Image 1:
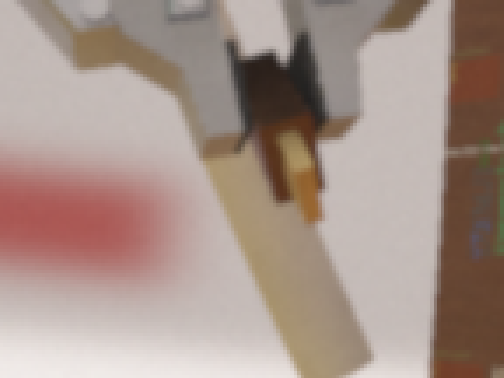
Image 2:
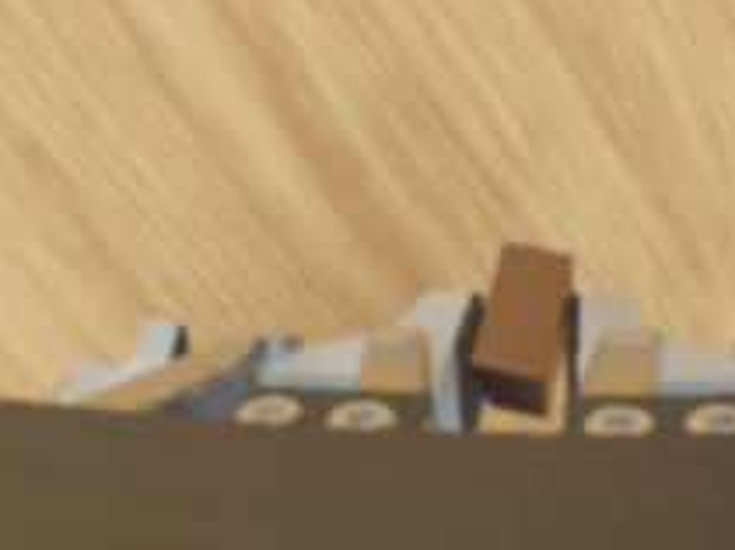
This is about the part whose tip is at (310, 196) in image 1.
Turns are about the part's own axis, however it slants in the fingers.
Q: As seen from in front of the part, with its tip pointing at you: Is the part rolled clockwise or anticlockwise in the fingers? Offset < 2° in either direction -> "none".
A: anticlockwise

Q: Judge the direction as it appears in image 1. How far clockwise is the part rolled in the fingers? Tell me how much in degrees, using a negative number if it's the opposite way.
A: -12

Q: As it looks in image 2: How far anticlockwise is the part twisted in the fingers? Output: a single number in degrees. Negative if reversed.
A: -12

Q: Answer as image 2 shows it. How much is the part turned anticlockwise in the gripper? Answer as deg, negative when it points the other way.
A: -12
